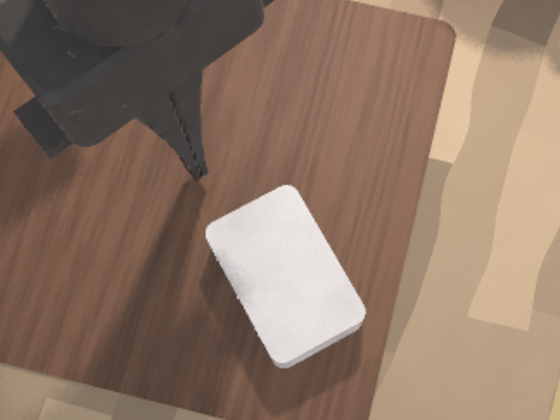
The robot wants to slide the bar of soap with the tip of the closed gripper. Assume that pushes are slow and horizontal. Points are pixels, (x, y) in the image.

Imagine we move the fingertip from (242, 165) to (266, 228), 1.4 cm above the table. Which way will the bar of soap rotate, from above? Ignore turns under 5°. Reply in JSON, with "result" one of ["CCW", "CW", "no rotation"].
{"result": "no rotation"}
